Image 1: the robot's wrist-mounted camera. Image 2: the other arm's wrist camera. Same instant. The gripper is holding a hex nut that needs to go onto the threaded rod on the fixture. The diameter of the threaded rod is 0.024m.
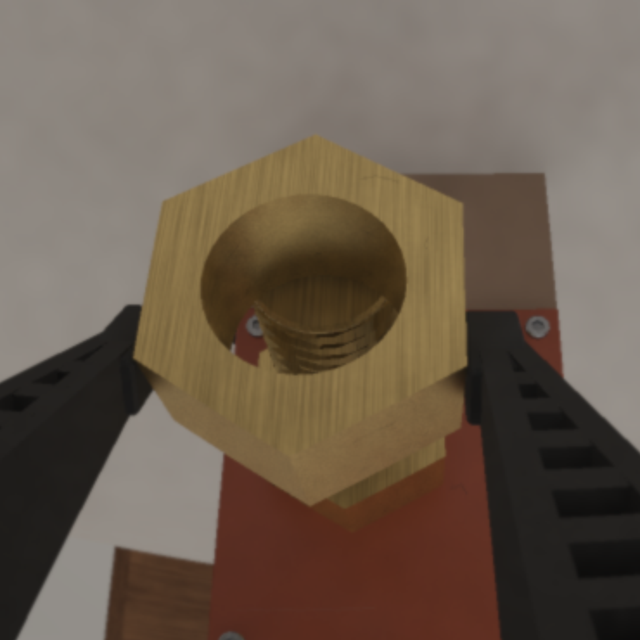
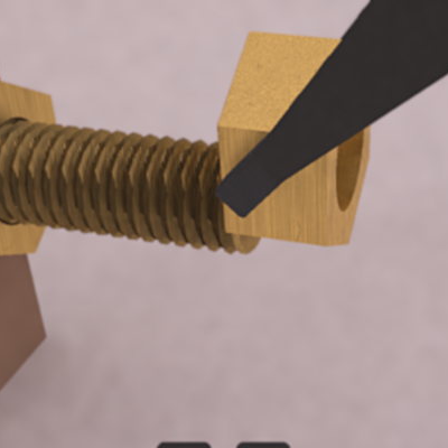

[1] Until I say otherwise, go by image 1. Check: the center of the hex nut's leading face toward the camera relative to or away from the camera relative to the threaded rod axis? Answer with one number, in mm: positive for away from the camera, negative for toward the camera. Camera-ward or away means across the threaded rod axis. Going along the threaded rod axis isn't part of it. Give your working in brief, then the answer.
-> Image 1: leading end at (319, 352), threaded rod at (320, 260)
Image 2: leading end at (253, 138), threaded rod at (255, 201)
Let g be the gap along the axis, d the offset away from image 1's camera, and s the offset to the right in image 1
s ≈ -2.9 mm
In image 1 it looks -12.6 mm out along the axis: 0.52 g + 0.86 d + 0.02 s = -12.6
In image 2 it looks -1.9 mm out along the axis: 0.95 g + 0.21 d - 0.22 s = -1.9
Solving: g = 0.6 mm, d = -15.0 mm
Answer: -15.0
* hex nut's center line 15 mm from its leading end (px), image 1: (307, 301)
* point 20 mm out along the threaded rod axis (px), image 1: (306, 181)
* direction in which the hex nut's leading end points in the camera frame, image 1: [0.00, 0.64, 0.77]
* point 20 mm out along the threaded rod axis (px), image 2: (345, 213)
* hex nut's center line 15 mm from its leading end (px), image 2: (324, 146)
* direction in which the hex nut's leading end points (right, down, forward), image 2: [-0.97, -0.14, 0.21]
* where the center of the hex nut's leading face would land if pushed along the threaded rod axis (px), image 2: (250, 137)
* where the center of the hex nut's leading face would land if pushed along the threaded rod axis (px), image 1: (320, 354)

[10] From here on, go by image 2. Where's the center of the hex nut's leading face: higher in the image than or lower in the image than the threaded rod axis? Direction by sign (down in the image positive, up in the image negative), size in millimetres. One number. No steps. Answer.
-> -13.1

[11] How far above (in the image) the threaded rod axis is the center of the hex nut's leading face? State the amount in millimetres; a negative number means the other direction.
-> 13.1
